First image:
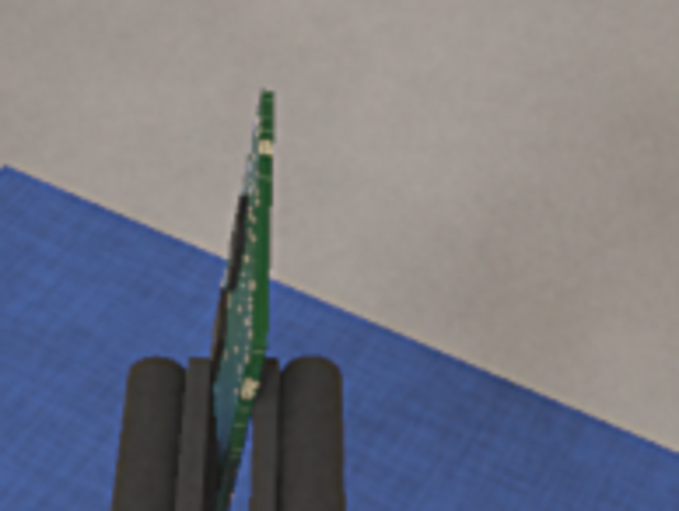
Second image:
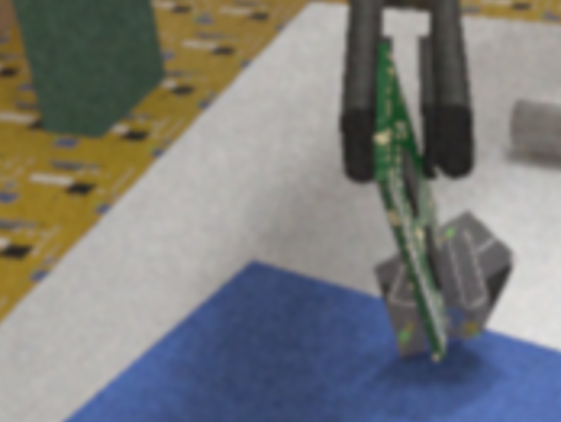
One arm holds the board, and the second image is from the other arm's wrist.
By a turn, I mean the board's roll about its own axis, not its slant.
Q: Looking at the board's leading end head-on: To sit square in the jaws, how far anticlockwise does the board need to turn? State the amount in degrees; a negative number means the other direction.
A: -11
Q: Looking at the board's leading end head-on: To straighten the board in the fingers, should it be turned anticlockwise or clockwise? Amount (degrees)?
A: clockwise, 11 degrees
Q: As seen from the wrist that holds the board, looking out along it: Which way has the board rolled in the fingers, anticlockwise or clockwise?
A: clockwise
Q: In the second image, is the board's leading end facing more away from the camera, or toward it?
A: toward
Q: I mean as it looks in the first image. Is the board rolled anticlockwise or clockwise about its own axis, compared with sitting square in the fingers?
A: clockwise
